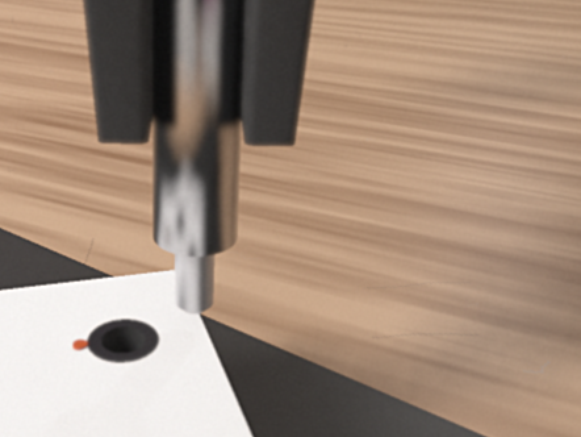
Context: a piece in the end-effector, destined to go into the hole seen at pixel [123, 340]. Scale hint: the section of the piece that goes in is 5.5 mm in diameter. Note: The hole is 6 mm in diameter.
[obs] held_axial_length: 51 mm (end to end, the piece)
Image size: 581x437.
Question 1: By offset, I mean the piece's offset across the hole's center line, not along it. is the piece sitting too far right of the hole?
yes

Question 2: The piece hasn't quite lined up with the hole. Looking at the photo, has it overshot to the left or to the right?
It has overshot to the right.

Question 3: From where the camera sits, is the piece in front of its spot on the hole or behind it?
behind

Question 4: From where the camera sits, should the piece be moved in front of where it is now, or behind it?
in front

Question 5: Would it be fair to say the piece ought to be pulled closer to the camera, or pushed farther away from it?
pulled
